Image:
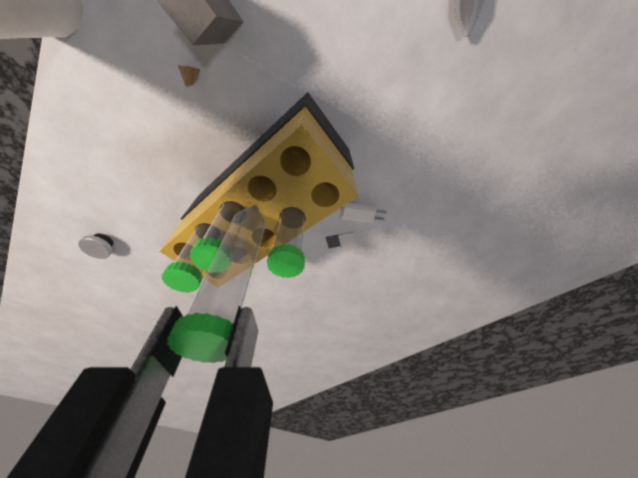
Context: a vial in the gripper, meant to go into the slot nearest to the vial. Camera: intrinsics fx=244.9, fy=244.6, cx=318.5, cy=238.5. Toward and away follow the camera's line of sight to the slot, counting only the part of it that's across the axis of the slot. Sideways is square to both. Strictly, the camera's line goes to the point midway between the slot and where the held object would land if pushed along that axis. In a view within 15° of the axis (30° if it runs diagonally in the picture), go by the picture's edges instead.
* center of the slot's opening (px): (262, 189)
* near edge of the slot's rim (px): (266, 177)
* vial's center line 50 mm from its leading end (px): (239, 249)
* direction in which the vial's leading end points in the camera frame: [0.00, -0.63, 0.77]
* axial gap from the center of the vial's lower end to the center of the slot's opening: 28 mm
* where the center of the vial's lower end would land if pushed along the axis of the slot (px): (261, 191)
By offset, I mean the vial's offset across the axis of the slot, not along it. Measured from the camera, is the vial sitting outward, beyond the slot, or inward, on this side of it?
Outward
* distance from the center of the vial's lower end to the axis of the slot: 3 mm
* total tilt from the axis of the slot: 0°
